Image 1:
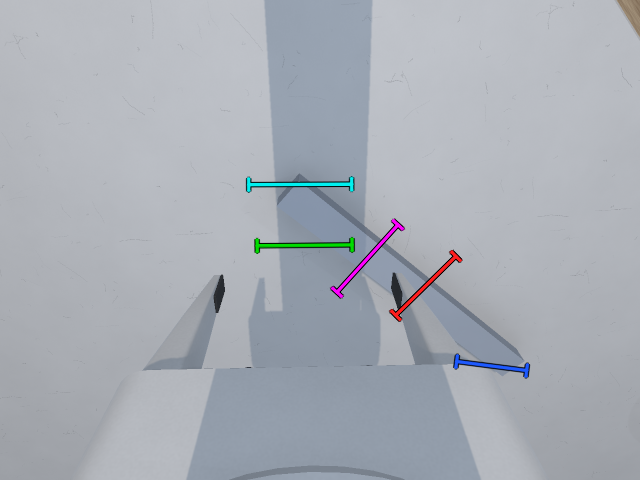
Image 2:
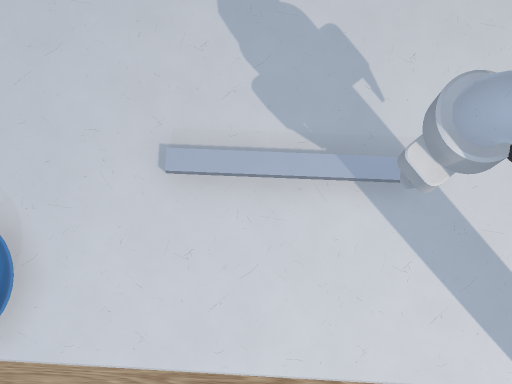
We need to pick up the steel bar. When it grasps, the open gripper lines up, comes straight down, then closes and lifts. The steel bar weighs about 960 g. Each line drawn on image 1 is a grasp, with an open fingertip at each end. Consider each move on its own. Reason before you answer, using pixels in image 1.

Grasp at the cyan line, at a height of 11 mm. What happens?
Open fingertips: (248, 184) and (351, 184)
Way in: clear.
The fingers overlap it by 5 mm from their tips.
They meet a corner or a slope.
That's too steep for friction to hold.
Answer: It slips out as the fingers close.

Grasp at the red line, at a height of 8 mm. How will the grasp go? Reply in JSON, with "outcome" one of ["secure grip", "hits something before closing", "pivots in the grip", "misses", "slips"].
Open fingertips: (395, 315) and (455, 256)
Way in: clear.
The fingers overlap it by 9 mm from their tips.
Width at the pads: 26 mm
Once gripped, the pads press on it head-on.
Weight: about 960 g
Center of mass: (413, 287), 8 mm horizontally from the middle of where it's gripped
The pads can hold that.
Answer: {"outcome": "secure grip"}
